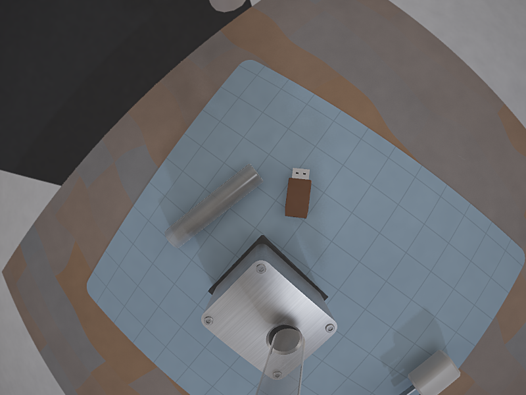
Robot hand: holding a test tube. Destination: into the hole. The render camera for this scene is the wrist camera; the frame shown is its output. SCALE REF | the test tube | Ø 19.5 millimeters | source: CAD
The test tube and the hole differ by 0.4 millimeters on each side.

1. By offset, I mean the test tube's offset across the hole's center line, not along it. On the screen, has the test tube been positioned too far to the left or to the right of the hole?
It has been positioned too far to the right.

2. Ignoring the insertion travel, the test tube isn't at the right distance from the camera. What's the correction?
Move it farther from the camera.

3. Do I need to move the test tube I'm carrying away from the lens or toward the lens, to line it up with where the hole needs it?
I need to move it away from the lens.

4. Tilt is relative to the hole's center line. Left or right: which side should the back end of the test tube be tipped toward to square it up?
Right
